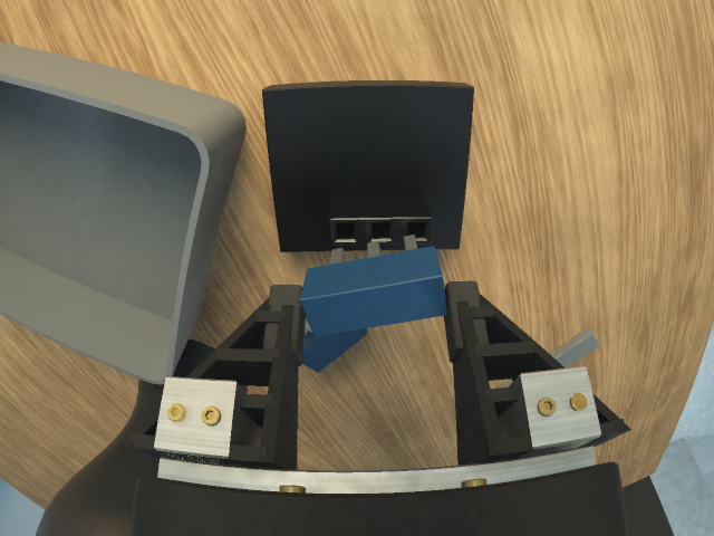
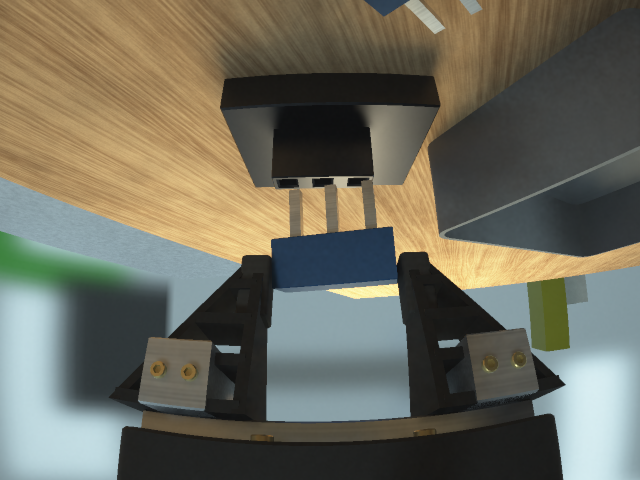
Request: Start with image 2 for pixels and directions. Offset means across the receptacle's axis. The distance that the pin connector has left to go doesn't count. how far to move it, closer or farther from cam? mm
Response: farther, 4 mm
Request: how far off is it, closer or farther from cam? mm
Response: closer, 4 mm
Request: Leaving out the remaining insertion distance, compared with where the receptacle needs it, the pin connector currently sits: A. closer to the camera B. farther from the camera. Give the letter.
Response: A
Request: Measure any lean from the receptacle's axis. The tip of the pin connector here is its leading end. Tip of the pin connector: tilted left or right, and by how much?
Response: Left by 1.9°
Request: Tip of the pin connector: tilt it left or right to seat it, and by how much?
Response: Right by 1.9°
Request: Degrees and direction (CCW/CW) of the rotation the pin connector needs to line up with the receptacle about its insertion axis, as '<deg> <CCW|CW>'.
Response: 11.7 CW
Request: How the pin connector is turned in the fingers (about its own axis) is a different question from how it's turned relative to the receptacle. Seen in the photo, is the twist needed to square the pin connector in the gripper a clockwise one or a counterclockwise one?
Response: It's a clockwise twist.
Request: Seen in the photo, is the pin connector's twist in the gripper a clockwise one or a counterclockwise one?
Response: It's a counterclockwise twist.
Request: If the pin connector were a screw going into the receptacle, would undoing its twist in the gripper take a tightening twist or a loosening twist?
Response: It would take a tightening twist of 11.7 degrees.
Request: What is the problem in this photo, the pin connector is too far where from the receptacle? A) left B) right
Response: B
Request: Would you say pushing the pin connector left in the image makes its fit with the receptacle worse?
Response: No
